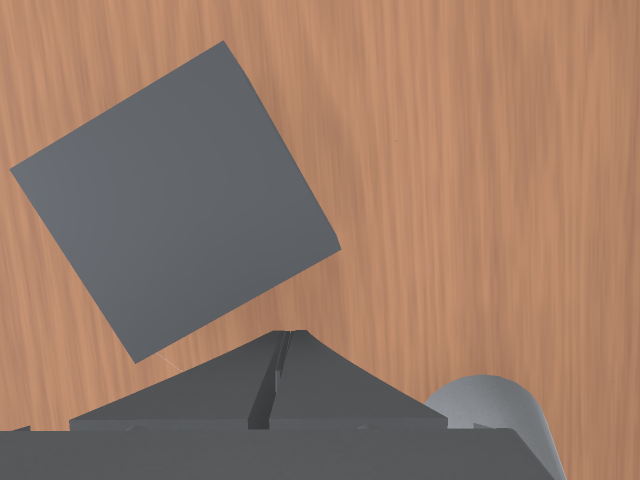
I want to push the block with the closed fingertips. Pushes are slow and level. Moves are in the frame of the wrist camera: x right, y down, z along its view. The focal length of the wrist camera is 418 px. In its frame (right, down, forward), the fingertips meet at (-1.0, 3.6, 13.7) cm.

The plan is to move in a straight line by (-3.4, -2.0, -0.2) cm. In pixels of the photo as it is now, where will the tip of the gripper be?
(184, 288)

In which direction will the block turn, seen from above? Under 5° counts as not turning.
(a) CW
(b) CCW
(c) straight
a

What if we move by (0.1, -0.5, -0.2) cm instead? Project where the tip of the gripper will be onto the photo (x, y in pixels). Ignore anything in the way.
(294, 334)
